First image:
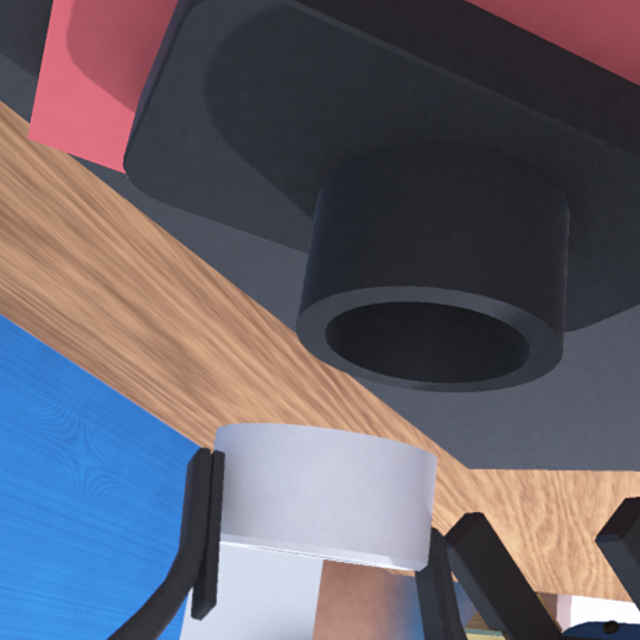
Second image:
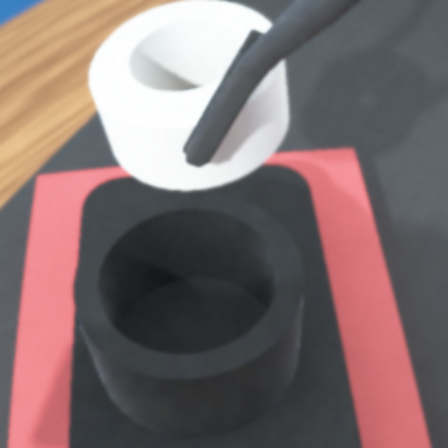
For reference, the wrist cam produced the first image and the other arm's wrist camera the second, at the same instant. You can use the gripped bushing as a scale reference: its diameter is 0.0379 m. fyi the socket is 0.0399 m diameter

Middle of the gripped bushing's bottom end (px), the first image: (325, 447)
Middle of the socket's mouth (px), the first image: (424, 346)
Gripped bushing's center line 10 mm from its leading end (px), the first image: (317, 505)
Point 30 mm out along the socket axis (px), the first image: (408, 495)
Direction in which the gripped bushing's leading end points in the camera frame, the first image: [0.14, -0.96, 0.24]
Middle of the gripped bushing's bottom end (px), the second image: (198, 120)
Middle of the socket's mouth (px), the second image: (186, 276)
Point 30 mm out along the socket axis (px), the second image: (173, 180)
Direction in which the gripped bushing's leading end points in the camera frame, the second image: [0.09, 0.54, 0.84]
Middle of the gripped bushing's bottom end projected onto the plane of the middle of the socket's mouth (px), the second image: (206, 205)
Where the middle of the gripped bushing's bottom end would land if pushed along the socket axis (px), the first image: (345, 307)
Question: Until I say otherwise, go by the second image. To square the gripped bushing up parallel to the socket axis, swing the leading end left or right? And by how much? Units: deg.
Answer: 5° left
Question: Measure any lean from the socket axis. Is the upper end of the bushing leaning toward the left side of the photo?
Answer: Yes
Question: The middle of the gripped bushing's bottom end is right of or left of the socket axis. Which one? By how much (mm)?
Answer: 6.4 mm right
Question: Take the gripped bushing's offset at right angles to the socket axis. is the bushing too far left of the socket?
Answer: no
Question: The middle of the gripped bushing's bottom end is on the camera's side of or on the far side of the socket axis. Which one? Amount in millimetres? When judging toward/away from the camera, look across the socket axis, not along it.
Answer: 20.1 mm to the far side
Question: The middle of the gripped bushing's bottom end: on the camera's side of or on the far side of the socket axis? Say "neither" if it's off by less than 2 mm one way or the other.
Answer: Far side
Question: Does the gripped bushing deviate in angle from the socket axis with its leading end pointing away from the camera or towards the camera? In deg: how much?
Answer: 3° away
